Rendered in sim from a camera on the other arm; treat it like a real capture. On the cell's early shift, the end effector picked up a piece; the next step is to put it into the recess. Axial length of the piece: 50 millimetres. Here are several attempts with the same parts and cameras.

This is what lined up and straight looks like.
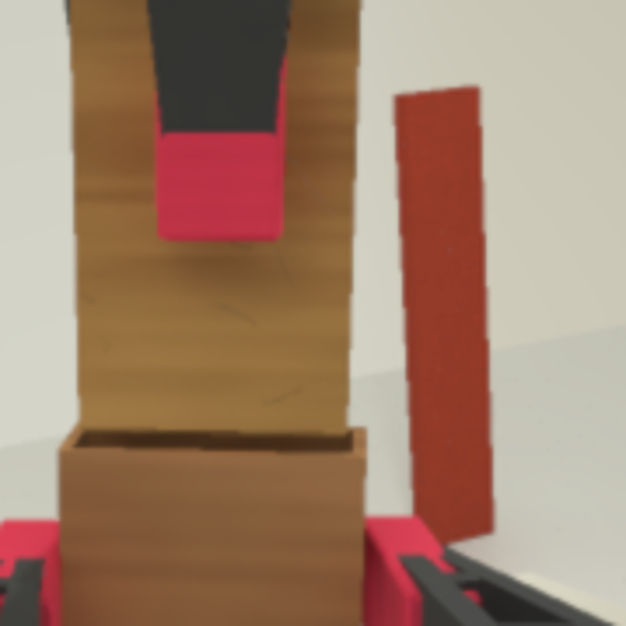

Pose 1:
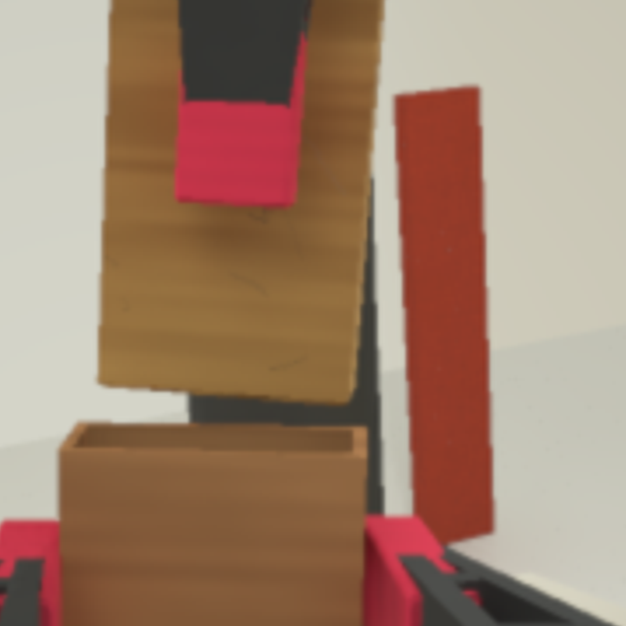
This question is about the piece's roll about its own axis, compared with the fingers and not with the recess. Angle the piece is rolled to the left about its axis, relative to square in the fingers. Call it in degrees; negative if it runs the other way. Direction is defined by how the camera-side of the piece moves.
0

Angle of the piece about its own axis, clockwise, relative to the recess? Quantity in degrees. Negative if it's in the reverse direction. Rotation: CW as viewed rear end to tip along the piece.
4

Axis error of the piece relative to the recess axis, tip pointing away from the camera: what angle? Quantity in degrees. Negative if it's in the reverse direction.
-1

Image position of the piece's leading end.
[226, 389]

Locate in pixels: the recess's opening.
[215, 438]

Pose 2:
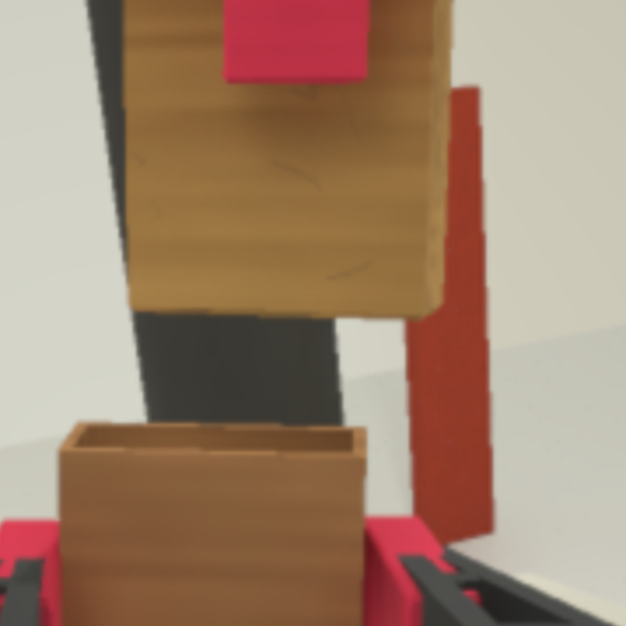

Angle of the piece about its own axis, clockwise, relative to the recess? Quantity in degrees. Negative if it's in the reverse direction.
13

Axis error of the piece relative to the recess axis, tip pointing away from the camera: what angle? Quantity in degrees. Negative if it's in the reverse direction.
-2

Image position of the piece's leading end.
[284, 310]

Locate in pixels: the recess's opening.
[215, 438]

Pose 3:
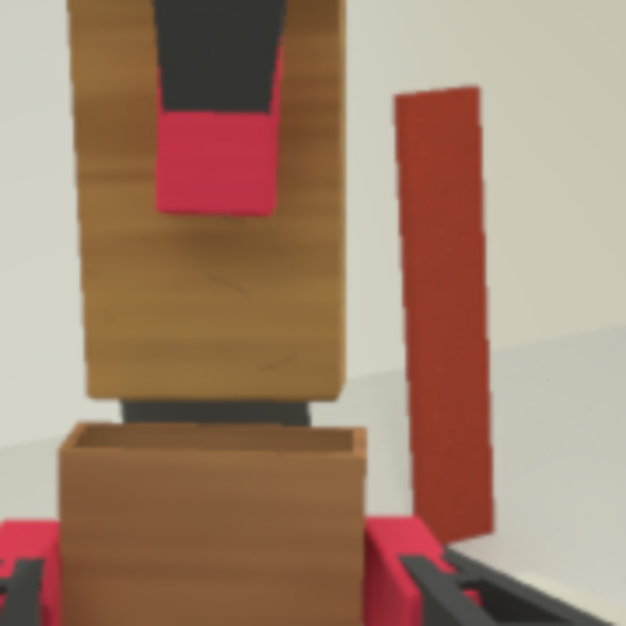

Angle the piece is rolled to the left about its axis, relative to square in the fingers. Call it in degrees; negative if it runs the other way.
4

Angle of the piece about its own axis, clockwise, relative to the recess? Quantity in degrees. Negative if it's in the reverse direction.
4

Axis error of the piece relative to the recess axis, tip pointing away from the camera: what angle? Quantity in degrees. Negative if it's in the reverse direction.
0

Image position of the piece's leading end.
[217, 393]

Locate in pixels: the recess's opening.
[215, 438]

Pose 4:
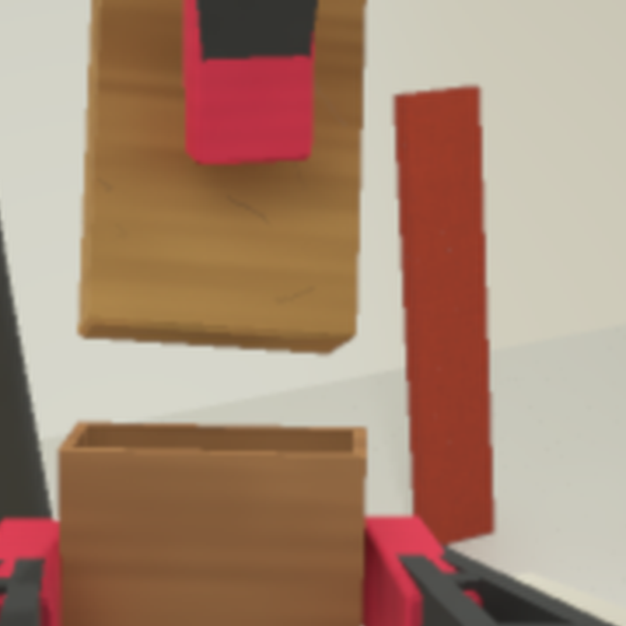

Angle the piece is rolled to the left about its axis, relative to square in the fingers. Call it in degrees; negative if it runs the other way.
2

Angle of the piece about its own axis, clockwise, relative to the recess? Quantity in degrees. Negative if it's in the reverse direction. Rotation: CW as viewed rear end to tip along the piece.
-16

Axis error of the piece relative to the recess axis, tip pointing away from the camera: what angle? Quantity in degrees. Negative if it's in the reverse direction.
-21

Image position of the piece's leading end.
[215, 339]

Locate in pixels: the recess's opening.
[215, 438]

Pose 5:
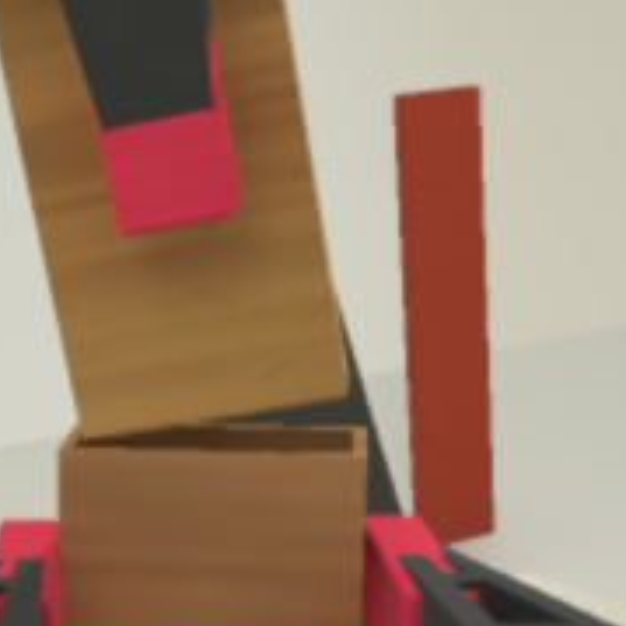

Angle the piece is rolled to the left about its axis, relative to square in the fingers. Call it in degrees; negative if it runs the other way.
0

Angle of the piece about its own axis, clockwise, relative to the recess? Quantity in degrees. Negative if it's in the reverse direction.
0

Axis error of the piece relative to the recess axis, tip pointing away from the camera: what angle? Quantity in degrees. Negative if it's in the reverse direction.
-1

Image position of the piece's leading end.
[218, 411]

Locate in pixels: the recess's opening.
[215, 438]

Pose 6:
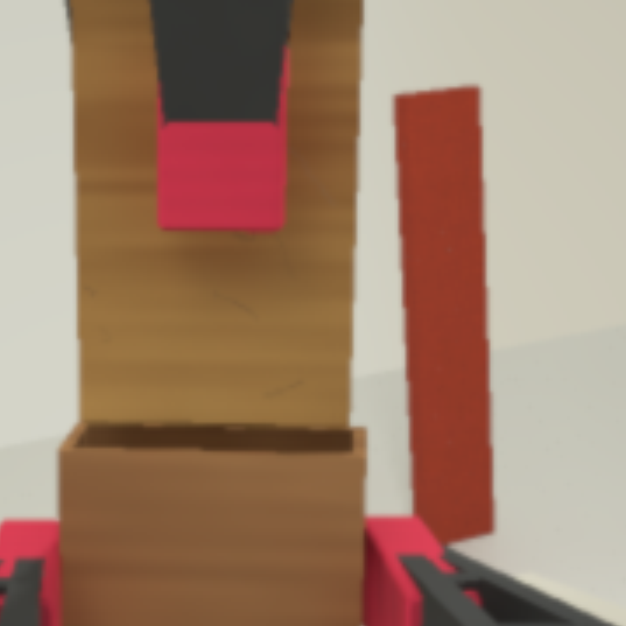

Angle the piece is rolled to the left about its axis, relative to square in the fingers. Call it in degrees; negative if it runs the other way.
0

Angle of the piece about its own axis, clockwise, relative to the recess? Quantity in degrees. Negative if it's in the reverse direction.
0

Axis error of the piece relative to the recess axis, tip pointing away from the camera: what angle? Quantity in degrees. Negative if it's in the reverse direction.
0

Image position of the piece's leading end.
[217, 418]

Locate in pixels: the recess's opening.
[215, 438]

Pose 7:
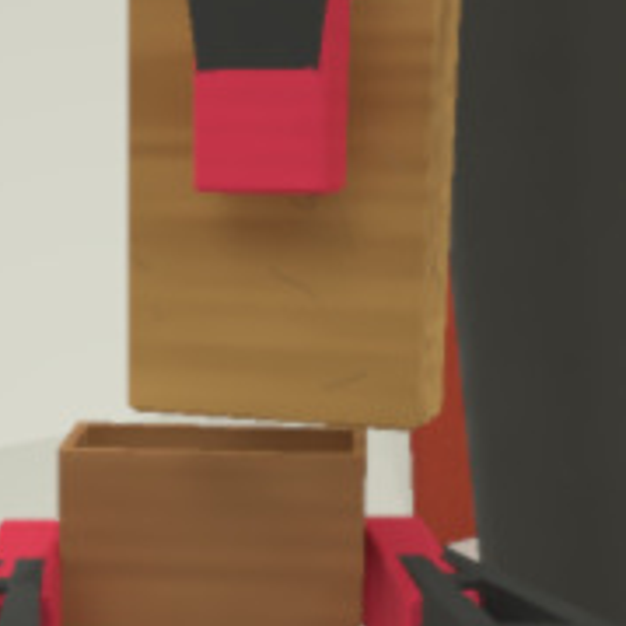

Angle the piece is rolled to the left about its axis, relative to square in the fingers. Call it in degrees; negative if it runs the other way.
0

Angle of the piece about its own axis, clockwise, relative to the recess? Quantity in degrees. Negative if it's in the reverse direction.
17

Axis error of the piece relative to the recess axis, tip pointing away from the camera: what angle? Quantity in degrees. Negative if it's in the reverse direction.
-3

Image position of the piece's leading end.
[283, 414]

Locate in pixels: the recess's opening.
[215, 438]
